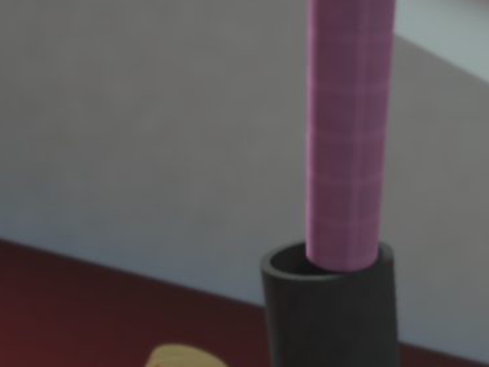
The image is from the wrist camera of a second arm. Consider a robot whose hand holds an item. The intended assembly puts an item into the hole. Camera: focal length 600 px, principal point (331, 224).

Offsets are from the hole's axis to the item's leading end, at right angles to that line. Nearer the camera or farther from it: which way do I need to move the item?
Farther from it.
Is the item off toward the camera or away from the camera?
toward the camera
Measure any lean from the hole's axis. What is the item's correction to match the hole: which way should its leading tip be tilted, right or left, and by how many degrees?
Right, 6 degrees
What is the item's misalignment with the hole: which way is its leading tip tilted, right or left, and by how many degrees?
Left, 6 degrees
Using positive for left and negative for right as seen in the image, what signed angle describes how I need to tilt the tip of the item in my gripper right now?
-6°
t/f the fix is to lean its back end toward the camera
false
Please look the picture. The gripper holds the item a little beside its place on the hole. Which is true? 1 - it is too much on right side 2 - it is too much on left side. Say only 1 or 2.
1
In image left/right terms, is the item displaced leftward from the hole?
No
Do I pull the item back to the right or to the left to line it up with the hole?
left
